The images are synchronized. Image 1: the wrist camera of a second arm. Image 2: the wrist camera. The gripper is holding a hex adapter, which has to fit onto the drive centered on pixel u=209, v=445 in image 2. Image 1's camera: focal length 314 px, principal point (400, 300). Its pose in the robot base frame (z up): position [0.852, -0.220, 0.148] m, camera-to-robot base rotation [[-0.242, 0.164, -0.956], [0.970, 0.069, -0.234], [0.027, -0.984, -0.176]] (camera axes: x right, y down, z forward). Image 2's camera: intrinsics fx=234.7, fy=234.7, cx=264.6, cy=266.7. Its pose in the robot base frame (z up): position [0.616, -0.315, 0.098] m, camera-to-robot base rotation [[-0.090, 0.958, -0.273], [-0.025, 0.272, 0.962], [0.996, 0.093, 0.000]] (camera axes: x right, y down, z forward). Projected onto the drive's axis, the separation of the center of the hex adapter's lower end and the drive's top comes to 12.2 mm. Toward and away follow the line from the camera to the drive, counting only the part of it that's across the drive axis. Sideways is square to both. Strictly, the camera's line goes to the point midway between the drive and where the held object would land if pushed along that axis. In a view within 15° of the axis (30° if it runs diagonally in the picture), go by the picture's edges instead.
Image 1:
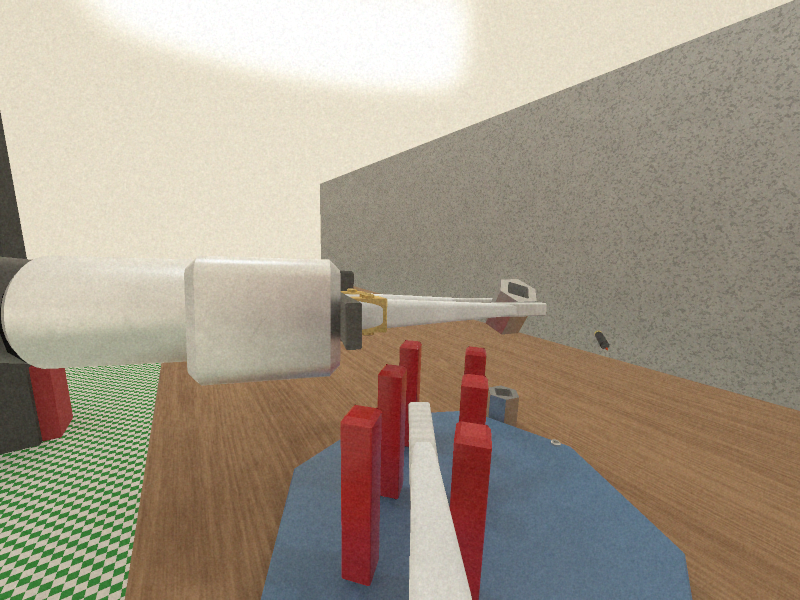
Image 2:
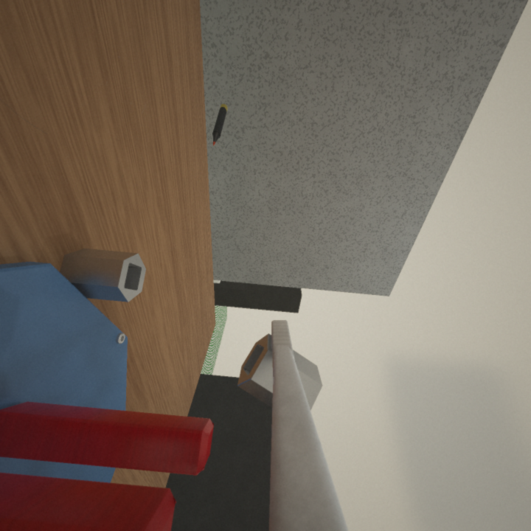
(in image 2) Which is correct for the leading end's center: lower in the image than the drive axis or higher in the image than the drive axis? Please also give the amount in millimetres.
higher, 31 mm
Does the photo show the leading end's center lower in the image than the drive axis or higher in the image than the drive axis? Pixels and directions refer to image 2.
higher
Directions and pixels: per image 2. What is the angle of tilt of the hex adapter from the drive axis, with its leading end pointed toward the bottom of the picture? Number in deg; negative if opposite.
-22
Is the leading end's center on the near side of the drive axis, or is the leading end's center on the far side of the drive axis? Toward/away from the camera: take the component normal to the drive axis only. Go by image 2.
far side
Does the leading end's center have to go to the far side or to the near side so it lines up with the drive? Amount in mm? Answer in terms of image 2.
near side, 9 mm
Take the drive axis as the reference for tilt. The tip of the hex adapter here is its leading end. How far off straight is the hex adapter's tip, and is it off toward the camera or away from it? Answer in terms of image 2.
22°, toward the camera
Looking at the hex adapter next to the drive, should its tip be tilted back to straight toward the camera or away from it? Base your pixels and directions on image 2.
Its tip should be tilted back away from the camera.
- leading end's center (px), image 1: (501, 322)
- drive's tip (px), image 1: (476, 349)
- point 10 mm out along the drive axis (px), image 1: (477, 334)
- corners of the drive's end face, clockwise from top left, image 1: (467, 345), (484, 347), (484, 352), (467, 351)
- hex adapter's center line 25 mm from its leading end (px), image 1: (515, 294)
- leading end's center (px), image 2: (253, 358)
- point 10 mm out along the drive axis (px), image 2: (237, 447)
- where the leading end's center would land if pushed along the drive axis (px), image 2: (226, 355)
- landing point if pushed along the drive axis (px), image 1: (500, 339)
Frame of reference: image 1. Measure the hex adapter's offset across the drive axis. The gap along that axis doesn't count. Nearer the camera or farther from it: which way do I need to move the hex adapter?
Nearer the camera.
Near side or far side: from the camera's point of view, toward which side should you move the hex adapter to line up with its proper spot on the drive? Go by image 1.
Near side
